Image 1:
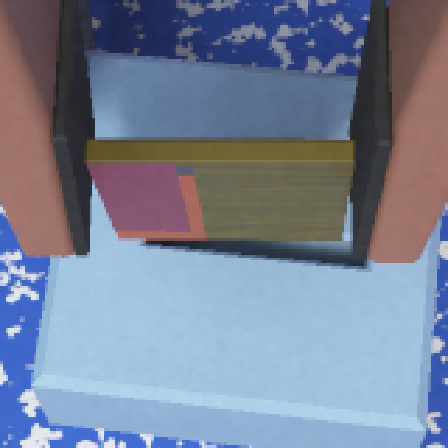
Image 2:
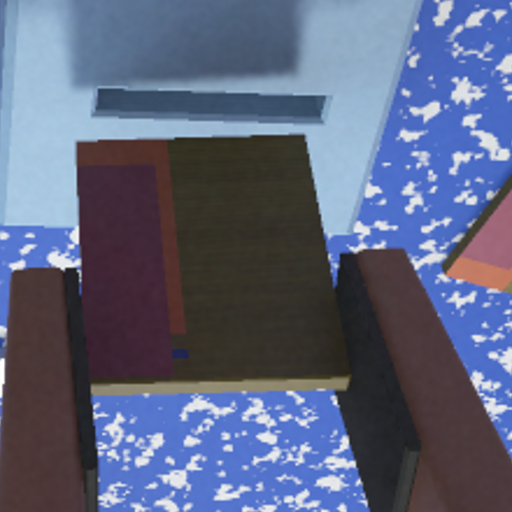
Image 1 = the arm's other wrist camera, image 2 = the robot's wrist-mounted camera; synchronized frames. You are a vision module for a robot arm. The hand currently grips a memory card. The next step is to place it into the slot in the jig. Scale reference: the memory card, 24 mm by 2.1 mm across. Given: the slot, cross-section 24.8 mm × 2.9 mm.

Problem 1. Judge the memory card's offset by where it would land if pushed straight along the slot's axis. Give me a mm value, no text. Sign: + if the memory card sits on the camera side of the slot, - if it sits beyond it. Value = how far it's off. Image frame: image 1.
1

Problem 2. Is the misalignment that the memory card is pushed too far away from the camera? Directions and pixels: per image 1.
No

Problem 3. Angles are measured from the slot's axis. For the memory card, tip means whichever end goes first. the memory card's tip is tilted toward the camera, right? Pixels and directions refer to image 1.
no

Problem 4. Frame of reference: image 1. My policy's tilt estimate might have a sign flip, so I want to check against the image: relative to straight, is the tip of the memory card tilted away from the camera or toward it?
The tip is tilted away from the camera.

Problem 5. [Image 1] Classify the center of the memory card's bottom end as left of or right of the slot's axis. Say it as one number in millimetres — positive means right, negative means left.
-3

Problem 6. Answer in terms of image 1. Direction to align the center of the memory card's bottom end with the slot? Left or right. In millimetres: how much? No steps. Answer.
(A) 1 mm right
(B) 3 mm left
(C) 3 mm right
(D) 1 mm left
C

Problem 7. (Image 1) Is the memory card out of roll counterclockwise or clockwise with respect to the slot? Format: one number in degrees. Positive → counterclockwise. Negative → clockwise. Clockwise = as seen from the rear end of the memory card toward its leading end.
6
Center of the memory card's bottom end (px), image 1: (229, 230)
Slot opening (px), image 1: (256, 241)
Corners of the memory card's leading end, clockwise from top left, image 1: (119, 220), (342, 221), (342, 240), (118, 239)
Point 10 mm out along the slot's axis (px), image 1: (257, 211)
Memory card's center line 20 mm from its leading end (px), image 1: (223, 183)
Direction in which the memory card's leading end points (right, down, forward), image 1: [0.08, 0.27, 0.96]
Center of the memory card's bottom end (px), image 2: (189, 143)
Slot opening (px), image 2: (211, 106)
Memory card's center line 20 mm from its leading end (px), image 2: (205, 287)
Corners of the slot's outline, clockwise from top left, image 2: (98, 91), (327, 98), (321, 120), (95, 113)
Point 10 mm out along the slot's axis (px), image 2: (223, 163)
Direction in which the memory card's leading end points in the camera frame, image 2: [-0.01, -0.78, 0.63]
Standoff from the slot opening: 6 mm
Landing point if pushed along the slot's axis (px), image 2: (183, 112)
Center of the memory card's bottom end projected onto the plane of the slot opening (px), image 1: (230, 246)
